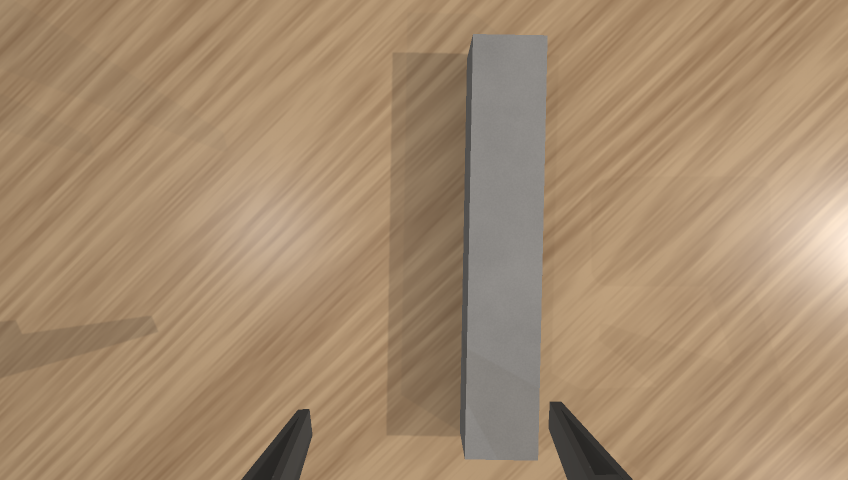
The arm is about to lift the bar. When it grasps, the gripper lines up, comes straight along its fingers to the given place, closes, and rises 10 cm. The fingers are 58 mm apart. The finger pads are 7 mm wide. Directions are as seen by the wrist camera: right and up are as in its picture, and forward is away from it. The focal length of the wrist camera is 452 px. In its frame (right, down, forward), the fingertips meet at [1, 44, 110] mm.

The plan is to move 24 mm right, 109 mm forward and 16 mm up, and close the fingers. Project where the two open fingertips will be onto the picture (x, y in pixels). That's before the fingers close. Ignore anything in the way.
[417, 297] and [536, 294]

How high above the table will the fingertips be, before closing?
8 mm

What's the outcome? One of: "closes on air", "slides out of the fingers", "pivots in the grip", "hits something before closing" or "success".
success

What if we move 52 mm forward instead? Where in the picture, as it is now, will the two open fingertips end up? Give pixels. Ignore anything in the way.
[347, 363] and [508, 358]

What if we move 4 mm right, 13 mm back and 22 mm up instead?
[315, 344] and [585, 336]

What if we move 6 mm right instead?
[336, 422] and [574, 414]

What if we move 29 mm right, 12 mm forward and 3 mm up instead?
[431, 393] and [645, 386]

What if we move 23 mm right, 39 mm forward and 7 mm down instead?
[410, 396] and [586, 391]

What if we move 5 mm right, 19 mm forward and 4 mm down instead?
[346, 408] and [550, 402]
